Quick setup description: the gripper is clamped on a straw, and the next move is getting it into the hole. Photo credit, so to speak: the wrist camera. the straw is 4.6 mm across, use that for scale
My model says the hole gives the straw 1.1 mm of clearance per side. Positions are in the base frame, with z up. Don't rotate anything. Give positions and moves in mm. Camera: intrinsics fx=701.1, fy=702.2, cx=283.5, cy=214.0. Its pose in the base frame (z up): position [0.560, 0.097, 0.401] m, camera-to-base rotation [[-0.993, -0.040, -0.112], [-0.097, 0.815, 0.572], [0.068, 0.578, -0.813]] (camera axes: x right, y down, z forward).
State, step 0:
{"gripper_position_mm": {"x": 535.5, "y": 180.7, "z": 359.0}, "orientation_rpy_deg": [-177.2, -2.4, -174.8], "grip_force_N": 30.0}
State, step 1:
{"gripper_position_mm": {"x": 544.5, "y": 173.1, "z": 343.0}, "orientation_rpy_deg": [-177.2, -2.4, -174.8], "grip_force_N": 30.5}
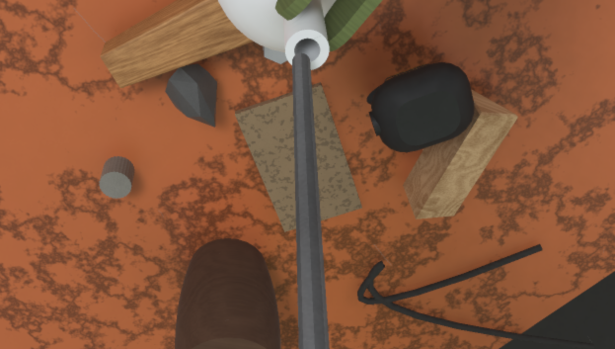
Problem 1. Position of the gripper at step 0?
{"x": 535.5, "y": 180.7, "z": 359.0}
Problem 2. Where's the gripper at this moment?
{"x": 544.5, "y": 173.1, "z": 343.0}
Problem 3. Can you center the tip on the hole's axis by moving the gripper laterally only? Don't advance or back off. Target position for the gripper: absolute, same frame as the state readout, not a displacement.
{"x": 542.7, "y": 172.6, "z": 343.1}
